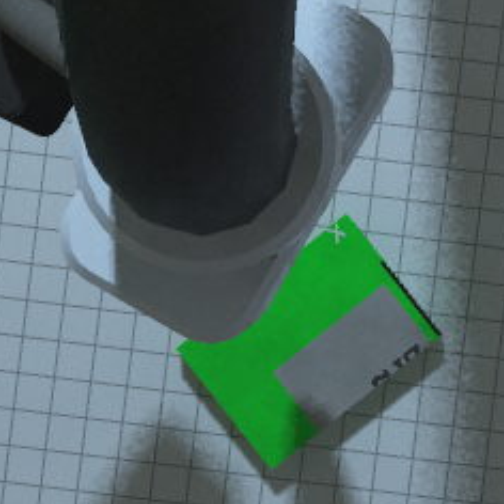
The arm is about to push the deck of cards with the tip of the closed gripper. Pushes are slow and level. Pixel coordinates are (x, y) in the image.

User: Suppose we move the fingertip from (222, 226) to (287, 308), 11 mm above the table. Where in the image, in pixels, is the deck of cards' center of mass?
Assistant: (309, 340)

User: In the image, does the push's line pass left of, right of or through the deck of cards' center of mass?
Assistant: Through it

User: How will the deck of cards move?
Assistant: It slides along with almost no turn.
